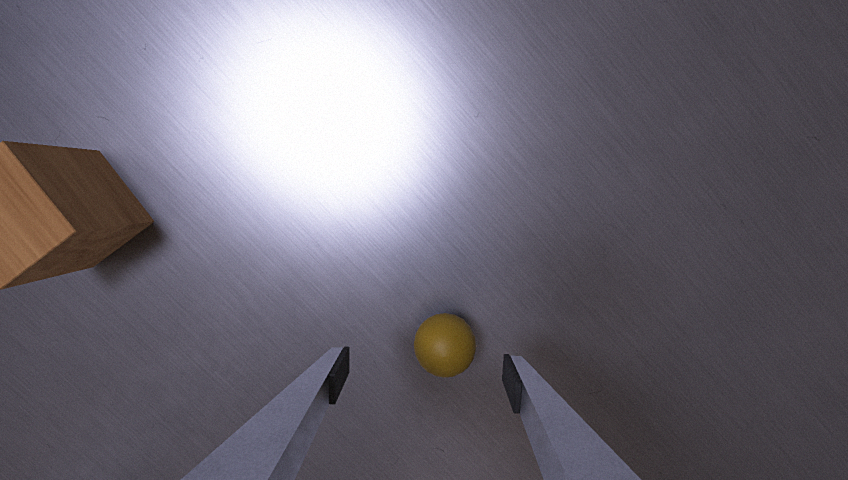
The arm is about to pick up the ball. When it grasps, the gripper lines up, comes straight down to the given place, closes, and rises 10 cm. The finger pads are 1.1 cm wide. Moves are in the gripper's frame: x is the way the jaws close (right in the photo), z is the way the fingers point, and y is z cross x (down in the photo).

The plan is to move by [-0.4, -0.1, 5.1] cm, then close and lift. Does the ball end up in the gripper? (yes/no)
no

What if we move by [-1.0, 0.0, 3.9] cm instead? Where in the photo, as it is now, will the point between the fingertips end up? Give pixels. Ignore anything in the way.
[406, 326]

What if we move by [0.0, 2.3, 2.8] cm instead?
[425, 380]

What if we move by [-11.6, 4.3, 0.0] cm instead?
[151, 445]

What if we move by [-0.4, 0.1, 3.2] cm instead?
[419, 333]

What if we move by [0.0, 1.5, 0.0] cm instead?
[424, 397]

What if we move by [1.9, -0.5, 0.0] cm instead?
[473, 354]

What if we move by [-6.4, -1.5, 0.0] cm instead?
[269, 321]
